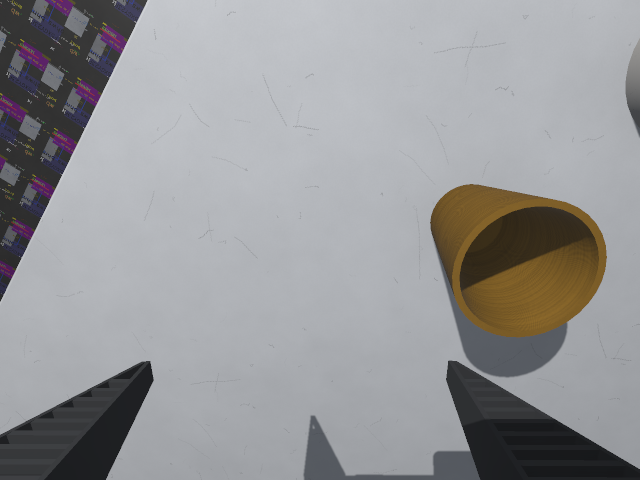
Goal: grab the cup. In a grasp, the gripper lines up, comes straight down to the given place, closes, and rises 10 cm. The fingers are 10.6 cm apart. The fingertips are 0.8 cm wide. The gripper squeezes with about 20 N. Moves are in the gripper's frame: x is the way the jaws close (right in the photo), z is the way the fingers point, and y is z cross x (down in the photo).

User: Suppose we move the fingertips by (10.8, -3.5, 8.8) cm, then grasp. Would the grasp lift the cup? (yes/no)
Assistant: yes

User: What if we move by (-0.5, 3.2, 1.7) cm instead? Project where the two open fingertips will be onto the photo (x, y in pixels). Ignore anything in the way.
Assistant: (169, 407) and (416, 407)

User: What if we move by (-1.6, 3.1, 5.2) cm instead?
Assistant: (171, 354) and (379, 354)

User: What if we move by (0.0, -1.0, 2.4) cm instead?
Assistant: (172, 311) and (432, 310)

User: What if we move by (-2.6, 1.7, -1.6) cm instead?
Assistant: (63, 443) and (376, 444)

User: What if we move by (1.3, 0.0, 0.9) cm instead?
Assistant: (195, 356) and (475, 356)

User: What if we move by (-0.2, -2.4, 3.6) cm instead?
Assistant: (173, 269) and (422, 268)

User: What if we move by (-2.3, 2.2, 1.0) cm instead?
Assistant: (114, 401) and (377, 401)

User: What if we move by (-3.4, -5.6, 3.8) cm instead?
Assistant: (86, 194) and (348, 192)
